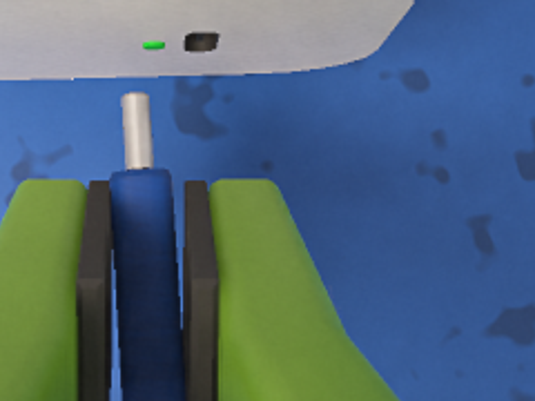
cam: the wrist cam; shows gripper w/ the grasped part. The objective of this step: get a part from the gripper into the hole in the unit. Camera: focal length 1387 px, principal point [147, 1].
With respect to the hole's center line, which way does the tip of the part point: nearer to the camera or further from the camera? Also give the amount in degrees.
1 deg further

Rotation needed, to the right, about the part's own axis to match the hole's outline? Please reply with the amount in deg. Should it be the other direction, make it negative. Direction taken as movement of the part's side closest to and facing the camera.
0

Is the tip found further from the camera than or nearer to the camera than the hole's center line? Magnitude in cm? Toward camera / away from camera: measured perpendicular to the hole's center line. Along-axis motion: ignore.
0.04 cm nearer

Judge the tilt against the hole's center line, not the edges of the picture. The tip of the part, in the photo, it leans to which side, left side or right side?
left

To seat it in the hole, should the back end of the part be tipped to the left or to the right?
left

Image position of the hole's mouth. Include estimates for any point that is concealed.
[201, 42]

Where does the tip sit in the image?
[135, 100]

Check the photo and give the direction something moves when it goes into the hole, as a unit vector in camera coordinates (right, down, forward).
[-0.03, -0.97, 0.24]

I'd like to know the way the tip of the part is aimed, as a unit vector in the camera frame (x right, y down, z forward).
[-0.06, -0.96, 0.26]

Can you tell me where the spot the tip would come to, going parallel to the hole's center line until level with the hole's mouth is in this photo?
[134, 43]
